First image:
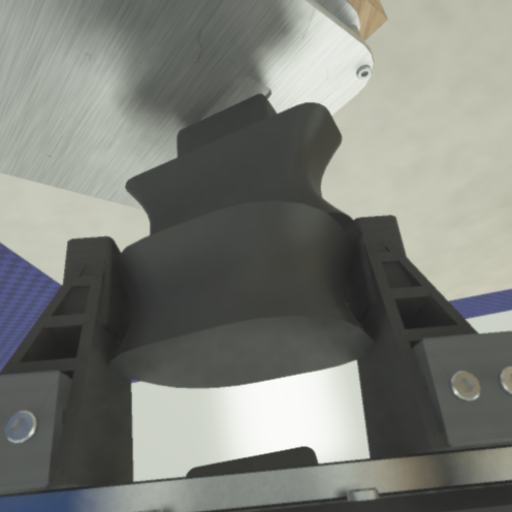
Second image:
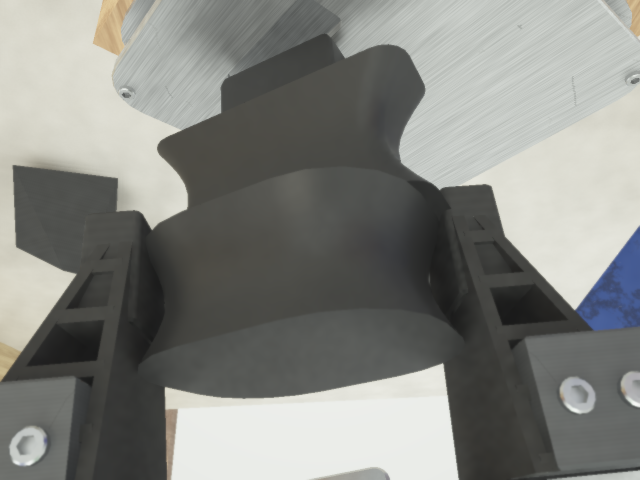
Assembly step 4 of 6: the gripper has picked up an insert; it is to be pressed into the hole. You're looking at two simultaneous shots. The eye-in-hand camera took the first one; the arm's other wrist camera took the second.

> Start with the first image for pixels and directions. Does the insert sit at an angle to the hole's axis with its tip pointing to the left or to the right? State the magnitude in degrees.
4.0 degrees right

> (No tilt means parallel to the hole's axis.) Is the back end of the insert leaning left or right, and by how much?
Left, 4.0°

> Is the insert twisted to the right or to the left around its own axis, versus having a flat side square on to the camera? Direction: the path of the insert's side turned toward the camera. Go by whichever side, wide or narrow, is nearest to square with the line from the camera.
left

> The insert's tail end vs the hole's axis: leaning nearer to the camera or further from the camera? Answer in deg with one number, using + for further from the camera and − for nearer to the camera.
-1.2

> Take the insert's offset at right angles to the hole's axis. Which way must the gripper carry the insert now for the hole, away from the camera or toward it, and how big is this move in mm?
Away from the camera, 2.0 mm.

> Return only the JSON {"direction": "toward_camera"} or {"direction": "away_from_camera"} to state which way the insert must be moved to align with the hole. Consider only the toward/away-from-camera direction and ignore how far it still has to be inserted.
{"direction": "away_from_camera"}

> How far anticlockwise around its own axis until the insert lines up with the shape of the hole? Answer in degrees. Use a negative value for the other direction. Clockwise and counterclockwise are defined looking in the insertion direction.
+23.0

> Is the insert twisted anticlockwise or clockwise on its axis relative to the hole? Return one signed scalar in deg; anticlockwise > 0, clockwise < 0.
-23.0

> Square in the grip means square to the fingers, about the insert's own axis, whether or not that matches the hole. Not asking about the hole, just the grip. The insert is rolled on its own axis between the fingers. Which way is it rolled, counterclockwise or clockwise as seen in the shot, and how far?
Counterclockwise, 27.4°

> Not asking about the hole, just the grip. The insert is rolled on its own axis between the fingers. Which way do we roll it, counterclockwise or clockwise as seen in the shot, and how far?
Clockwise, 27.4°
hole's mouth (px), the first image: (225, 119)
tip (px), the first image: (226, 122)
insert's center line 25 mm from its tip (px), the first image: (231, 197)
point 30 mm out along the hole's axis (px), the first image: (240, 208)
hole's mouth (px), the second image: (281, 52)
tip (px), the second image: (281, 69)
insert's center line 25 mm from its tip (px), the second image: (289, 162)
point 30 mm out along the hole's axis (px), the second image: (279, 163)
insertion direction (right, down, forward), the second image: [-0.02, -0.89, 0.46]
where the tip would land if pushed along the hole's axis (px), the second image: (281, 59)
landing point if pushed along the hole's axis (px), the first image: (224, 113)
